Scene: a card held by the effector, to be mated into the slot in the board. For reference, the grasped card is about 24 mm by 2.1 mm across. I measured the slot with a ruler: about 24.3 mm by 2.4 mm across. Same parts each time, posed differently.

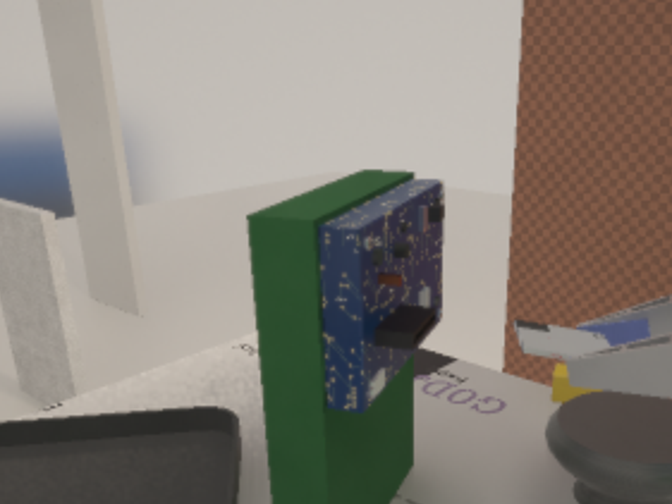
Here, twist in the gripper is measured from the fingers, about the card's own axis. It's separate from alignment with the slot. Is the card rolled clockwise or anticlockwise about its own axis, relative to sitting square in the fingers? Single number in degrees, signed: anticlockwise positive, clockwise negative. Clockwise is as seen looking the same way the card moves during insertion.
-2

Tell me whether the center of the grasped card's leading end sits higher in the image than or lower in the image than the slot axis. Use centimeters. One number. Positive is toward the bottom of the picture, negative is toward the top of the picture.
-0.1

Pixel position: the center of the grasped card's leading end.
x=518, y=335

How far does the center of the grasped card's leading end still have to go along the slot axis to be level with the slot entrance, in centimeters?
3.3 cm

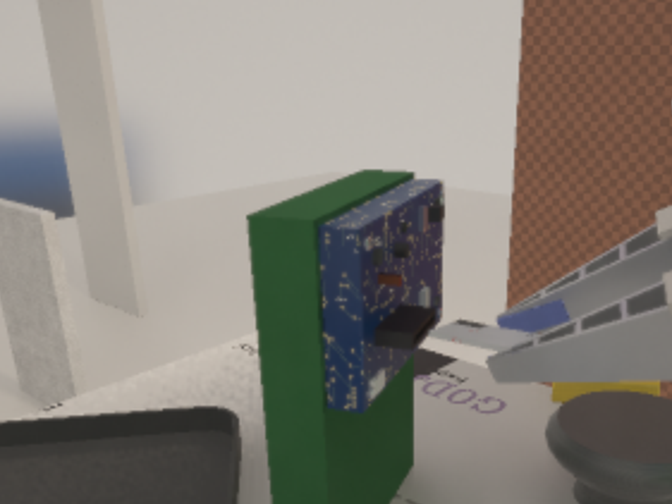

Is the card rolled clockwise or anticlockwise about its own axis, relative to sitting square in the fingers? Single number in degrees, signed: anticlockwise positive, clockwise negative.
-20

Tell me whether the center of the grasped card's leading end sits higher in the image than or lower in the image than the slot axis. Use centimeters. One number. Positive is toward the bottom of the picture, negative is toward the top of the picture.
-0.1

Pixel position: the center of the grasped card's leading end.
x=444, y=327

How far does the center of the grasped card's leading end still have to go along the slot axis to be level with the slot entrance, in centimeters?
0.6 cm

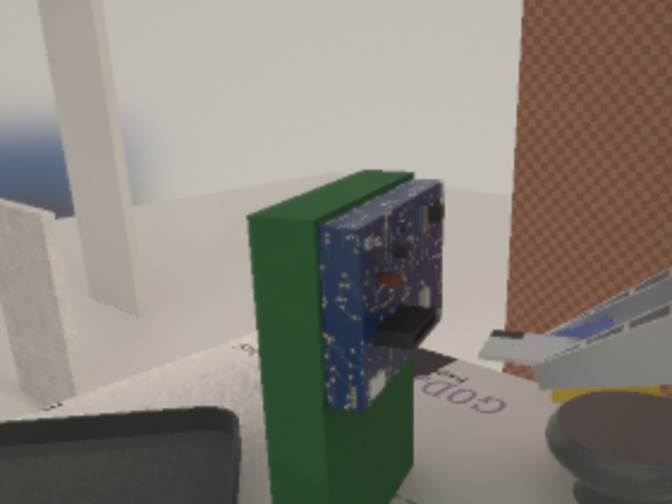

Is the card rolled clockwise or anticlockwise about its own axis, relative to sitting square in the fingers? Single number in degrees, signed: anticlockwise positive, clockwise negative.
0

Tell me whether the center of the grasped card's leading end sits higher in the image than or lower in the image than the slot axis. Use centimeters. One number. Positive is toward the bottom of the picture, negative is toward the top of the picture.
0.3

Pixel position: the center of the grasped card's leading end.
x=485, y=343

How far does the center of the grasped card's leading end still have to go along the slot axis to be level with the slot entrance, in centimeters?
2.1 cm

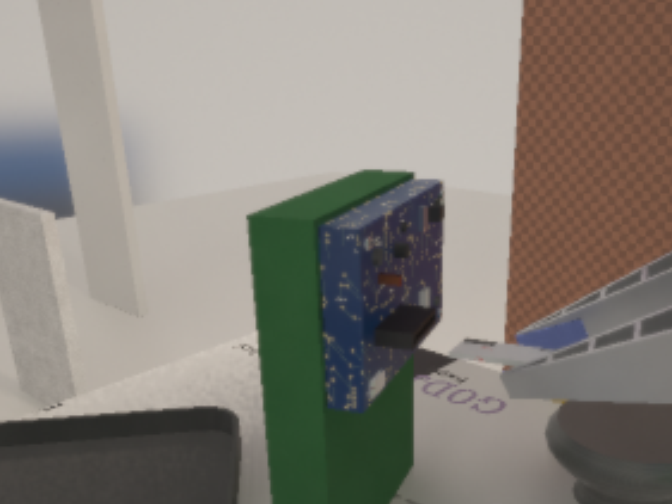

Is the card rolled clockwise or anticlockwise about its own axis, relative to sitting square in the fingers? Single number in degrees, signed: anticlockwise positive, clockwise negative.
-19

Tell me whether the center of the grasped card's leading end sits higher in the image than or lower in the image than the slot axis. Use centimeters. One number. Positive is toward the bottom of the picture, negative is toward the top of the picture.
0.5

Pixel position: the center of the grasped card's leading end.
x=457, y=347

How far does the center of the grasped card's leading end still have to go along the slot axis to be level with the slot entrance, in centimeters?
1.2 cm

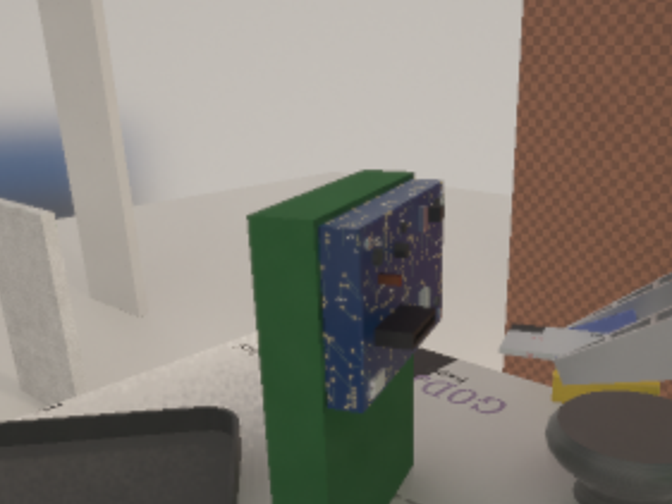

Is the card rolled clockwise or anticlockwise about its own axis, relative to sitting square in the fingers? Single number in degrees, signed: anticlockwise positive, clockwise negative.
0

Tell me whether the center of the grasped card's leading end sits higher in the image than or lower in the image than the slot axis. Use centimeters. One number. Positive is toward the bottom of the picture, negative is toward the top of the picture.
0.0

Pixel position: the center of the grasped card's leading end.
x=505, y=337

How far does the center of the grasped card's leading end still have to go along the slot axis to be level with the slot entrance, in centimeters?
2.9 cm

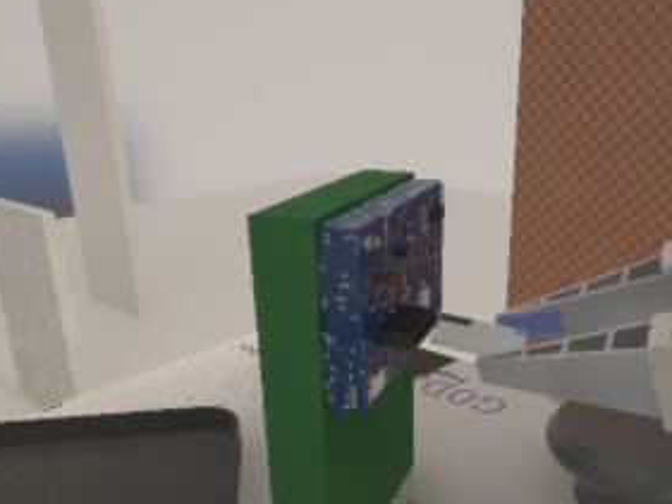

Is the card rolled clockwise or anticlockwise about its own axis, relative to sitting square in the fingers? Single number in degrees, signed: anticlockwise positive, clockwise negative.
-13

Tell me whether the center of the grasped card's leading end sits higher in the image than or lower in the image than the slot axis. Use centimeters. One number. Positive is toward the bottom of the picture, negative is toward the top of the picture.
-0.1

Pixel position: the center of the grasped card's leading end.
x=436, y=327

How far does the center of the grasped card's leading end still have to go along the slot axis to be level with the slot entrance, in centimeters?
0.2 cm

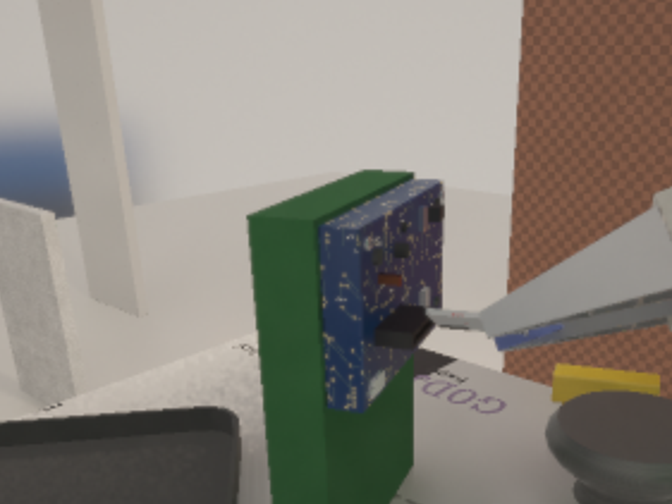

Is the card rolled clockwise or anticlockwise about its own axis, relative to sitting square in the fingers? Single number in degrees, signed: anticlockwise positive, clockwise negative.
0

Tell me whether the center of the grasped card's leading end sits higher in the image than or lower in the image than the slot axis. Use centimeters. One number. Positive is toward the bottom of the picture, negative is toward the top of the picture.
-0.4

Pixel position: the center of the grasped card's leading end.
x=433, y=318

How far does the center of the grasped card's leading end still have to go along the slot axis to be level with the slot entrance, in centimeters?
0.3 cm
